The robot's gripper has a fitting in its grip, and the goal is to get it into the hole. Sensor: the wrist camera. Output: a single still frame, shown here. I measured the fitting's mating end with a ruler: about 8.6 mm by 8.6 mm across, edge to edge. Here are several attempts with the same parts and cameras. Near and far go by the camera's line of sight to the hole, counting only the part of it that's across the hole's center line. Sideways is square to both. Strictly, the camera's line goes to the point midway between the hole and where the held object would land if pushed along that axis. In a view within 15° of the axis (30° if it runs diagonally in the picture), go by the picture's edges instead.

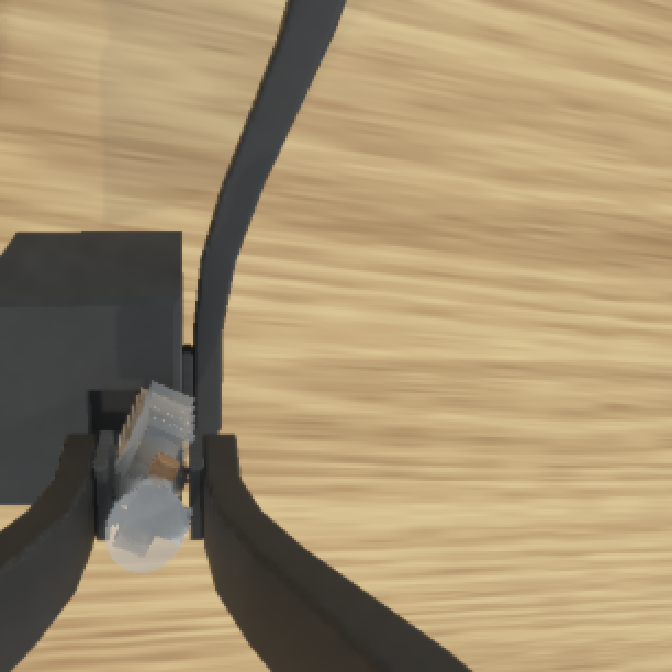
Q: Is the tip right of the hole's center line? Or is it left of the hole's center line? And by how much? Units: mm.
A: 6 mm right
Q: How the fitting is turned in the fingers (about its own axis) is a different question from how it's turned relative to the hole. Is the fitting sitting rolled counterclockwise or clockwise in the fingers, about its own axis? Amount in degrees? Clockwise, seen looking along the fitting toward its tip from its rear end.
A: 24 deg clockwise

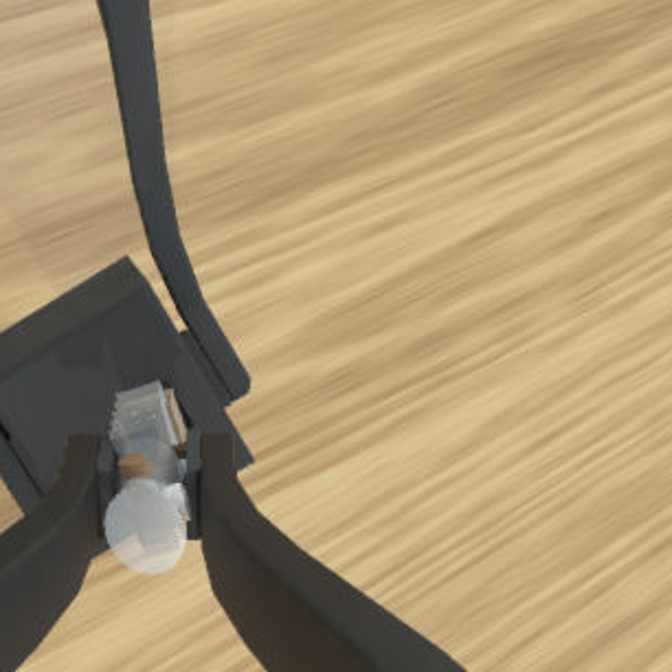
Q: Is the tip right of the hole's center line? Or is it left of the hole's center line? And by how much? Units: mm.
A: 1 mm left
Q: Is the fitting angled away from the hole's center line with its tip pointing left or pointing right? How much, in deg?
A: 7 deg right
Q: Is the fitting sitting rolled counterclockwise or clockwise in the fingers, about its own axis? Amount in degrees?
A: 18 deg counterclockwise

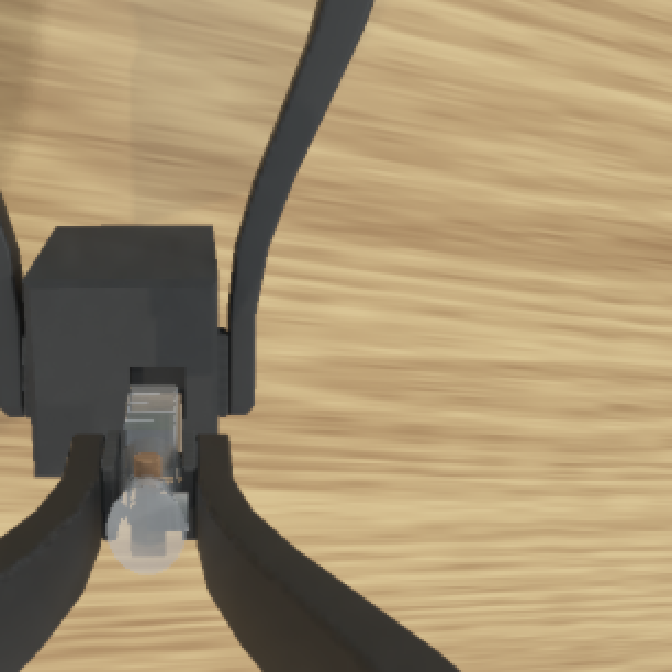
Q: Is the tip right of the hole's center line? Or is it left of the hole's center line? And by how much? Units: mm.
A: 0 mm
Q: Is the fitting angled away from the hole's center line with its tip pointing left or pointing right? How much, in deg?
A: 0 deg
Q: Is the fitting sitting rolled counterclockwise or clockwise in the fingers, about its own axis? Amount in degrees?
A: 0 deg

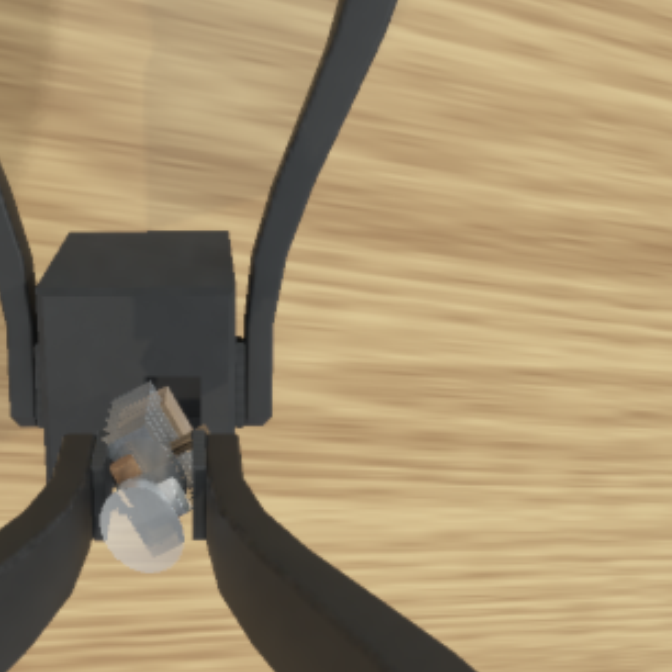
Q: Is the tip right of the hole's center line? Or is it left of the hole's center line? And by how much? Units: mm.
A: 2 mm left
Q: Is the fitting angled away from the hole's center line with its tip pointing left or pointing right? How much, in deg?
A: 1 deg right
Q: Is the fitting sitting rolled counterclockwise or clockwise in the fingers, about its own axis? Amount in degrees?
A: 29 deg counterclockwise

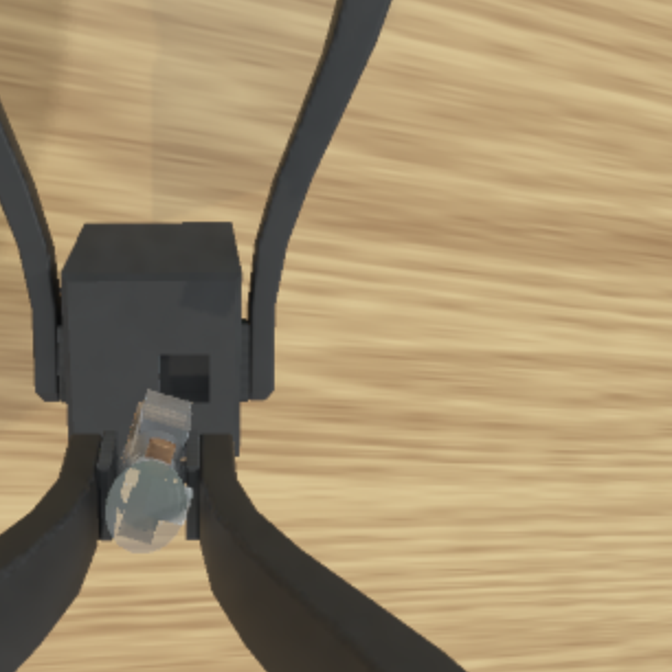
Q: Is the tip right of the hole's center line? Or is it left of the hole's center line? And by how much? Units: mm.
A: 4 mm left
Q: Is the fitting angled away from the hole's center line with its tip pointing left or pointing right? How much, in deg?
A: 1 deg right
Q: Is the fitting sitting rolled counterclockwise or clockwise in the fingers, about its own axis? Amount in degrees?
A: 17 deg clockwise

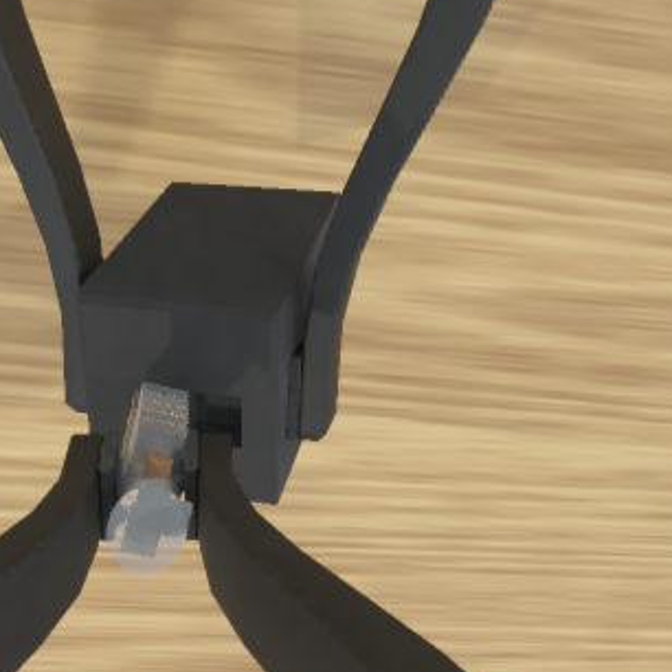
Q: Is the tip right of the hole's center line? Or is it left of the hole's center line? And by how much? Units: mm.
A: 8 mm left
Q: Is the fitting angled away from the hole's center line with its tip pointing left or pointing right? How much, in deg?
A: 9 deg left
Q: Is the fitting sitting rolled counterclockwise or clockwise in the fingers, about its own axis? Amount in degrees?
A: 14 deg clockwise

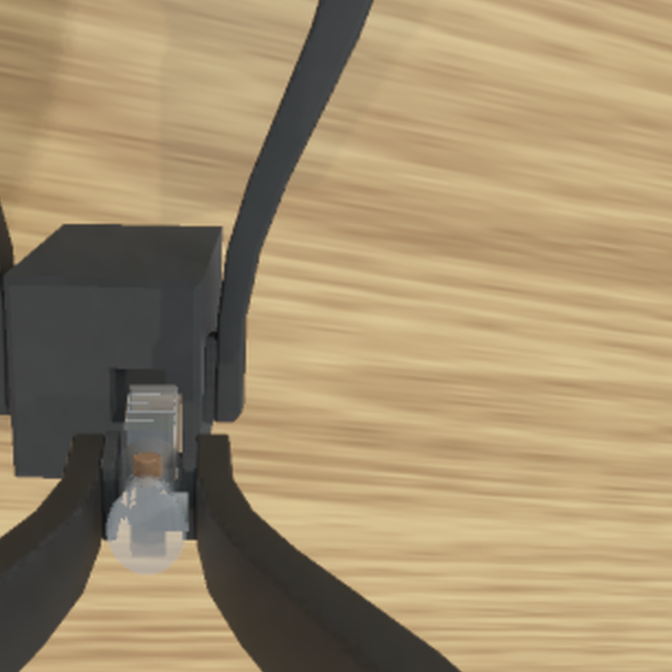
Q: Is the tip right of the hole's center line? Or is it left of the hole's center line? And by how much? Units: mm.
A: 4 mm right
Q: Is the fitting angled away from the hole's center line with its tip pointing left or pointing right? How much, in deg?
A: 5 deg left
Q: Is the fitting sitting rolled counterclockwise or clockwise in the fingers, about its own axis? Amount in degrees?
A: 0 deg

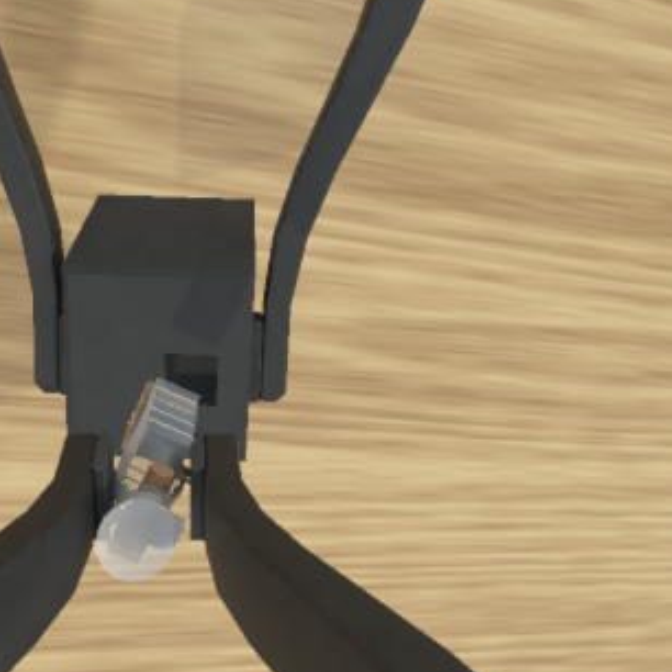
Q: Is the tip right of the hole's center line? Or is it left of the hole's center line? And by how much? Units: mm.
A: 4 mm left
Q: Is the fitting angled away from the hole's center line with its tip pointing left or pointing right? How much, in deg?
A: 1 deg right
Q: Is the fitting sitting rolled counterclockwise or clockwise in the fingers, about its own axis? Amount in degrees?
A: 24 deg clockwise
